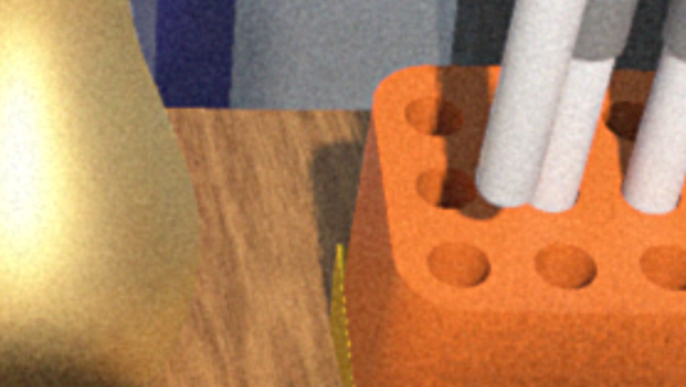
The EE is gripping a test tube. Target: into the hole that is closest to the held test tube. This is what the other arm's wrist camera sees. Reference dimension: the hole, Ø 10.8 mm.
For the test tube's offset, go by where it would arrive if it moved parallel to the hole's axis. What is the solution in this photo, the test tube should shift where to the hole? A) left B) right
A
